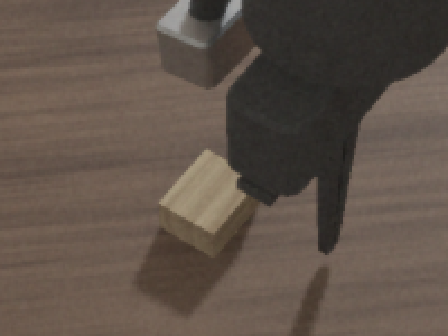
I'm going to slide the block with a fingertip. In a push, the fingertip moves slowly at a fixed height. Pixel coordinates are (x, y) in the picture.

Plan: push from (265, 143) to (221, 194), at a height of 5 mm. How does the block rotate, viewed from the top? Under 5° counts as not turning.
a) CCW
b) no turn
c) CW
b
